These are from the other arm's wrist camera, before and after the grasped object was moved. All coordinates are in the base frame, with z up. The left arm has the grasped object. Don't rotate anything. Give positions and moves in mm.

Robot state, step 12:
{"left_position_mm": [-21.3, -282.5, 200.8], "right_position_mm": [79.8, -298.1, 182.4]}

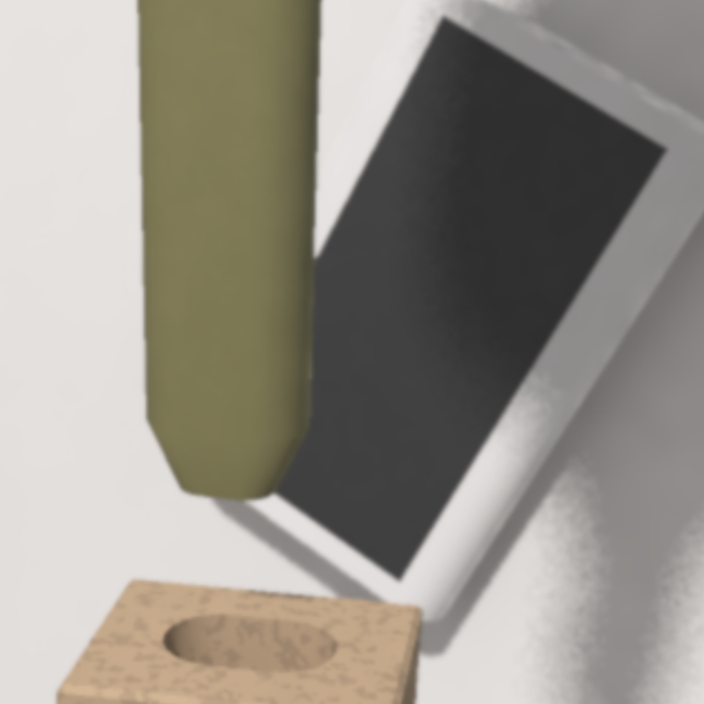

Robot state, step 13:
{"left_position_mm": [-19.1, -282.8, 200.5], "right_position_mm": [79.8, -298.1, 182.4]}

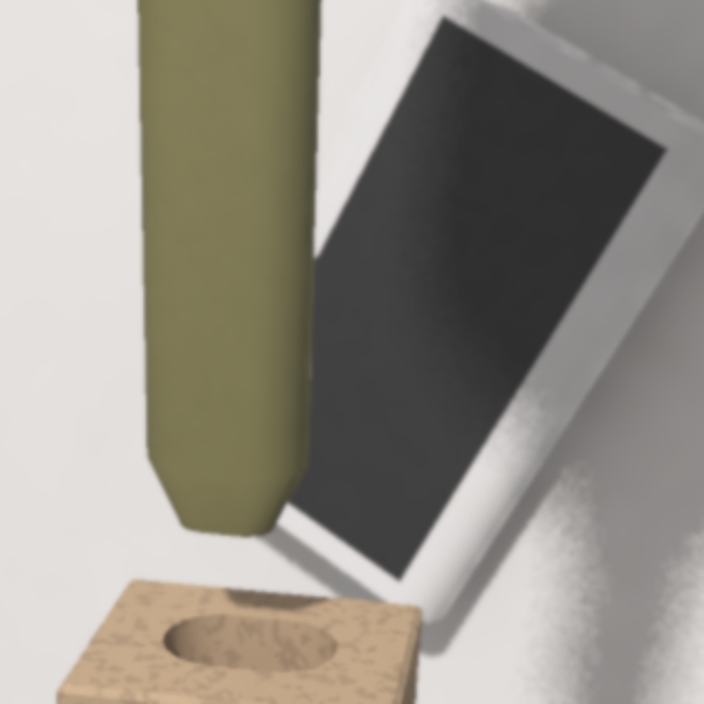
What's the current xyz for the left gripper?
[-19.1, -282.8, 200.5]
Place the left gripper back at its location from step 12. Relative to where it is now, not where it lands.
[-2.2, 0.3, 0.3]
